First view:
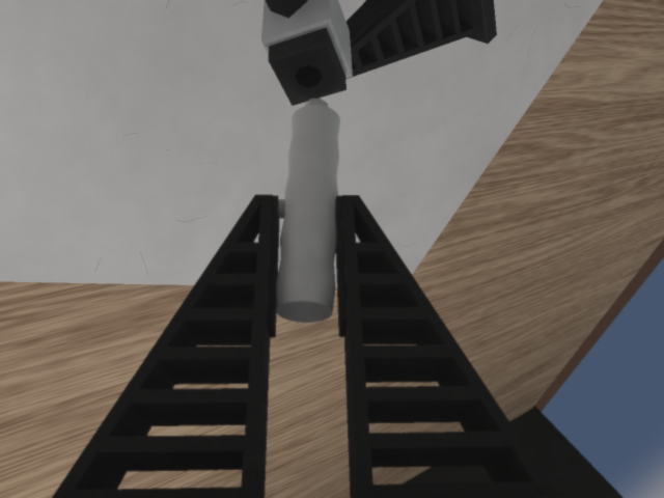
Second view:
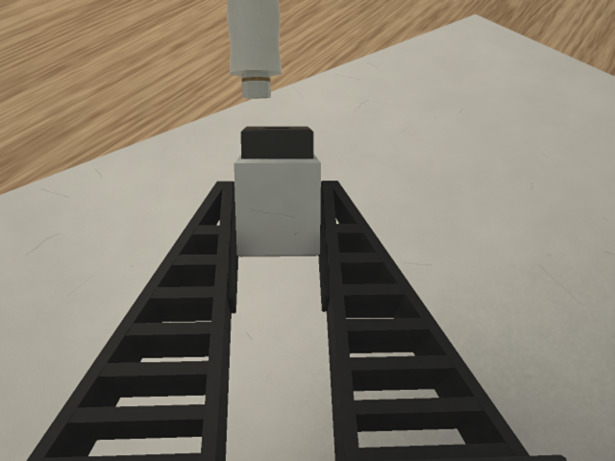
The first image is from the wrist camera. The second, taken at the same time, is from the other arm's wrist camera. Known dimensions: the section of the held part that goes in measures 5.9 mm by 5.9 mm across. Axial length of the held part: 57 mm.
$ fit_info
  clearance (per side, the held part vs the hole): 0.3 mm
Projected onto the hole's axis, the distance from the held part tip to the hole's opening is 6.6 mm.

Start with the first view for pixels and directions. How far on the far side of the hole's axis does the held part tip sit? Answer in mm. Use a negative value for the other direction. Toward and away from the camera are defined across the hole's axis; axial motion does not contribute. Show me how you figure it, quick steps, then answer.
The first view: tip at (316, 106), hole at (308, 76)
The second view: tip at (256, 97), hole at (277, 127)
Let g be the gap along the axis, d the offset away from the first view's camera, and s the offset to the right in the first view
s ≈ 2.1 mm
In the first view it looks 7.3 mm out along the axis: 0.63 g + 0.78 d - 0.01 s = 7.3
In the second view it looks 6.6 mm out along the axis: 1.0 g + 0.02 d - 0.05 s = 6.6
Solving: g = 6.6 mm, d = 4.0 mm
=> 4.0
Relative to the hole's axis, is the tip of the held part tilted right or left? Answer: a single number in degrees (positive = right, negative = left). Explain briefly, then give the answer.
Tip at (316, 106)
50 mm back along its center line: (306, 280)
If it were straight, that would be at (319, 275)
The difference has a component of 13.3 px left
At about 4.84 px/mm, that's 13.3 / 4.84 = 2.7 mm
Its tail end leans asin(2.7 / 50) = 3° that way, so its tip points right
=> 3
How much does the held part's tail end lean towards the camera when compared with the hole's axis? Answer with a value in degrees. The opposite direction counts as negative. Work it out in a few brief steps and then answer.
Tip at (316, 106)
50 mm back along its center line: (306, 280)
If it were straight, that would be at (319, 275)
The difference has a component of 5.1 px away from the camera
At about 2.42 px/mm, that's 5.1 / 2.42 = 2.1 mm
Its tail end leans asin(2.1 / 50) = 2° that way, so its tip points towards the camera
=> -2
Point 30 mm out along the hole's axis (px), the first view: (308, 164)
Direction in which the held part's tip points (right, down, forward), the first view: [0.03, -0.86, 0.51]
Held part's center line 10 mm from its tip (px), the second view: (255, 50)
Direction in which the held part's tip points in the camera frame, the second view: [0.02, 0.98, 0.20]
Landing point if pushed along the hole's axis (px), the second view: (257, 128)
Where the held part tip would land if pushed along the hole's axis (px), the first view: (316, 89)
